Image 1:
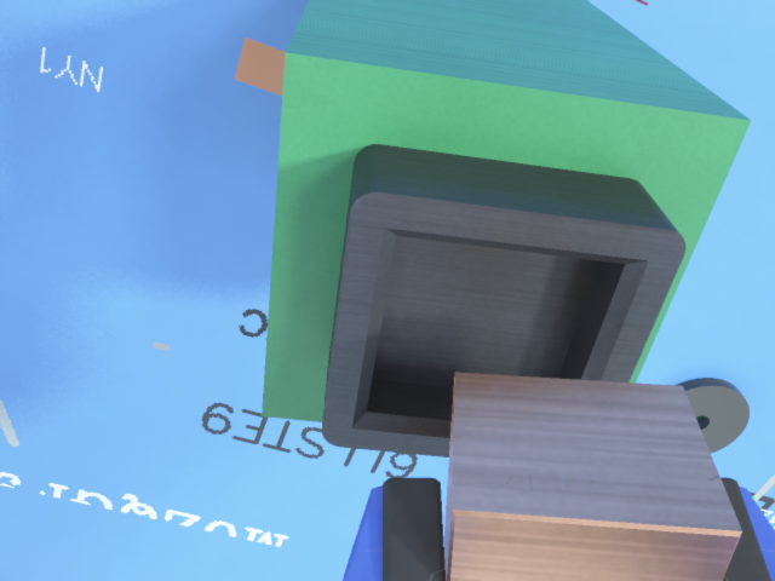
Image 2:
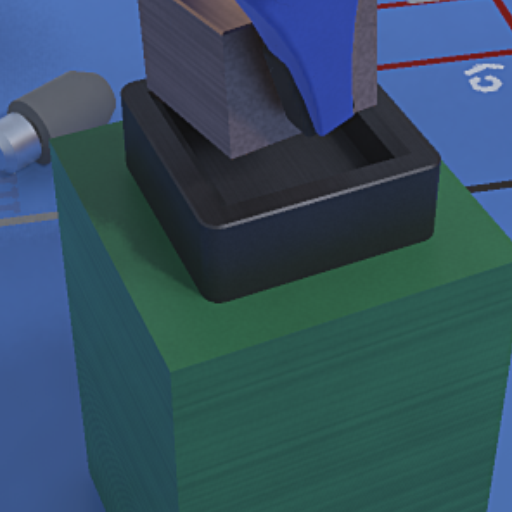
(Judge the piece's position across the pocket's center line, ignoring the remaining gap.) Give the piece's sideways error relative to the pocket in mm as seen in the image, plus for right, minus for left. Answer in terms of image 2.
-2.7 mm
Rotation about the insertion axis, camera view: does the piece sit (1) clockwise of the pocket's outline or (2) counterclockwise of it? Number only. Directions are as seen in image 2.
2
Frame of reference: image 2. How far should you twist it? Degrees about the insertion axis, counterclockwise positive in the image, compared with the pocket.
-8
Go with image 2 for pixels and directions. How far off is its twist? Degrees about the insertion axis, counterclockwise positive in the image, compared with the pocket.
+8
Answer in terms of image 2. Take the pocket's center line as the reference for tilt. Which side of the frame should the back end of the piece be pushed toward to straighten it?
Right
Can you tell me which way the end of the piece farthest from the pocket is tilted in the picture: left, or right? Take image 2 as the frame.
Left
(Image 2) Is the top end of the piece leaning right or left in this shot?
Left.
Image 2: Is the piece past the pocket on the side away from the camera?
No
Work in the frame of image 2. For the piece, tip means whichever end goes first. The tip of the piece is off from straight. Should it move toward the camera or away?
away
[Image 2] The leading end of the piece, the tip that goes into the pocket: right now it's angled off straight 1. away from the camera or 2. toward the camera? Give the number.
2
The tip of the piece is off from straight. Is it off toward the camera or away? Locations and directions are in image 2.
toward
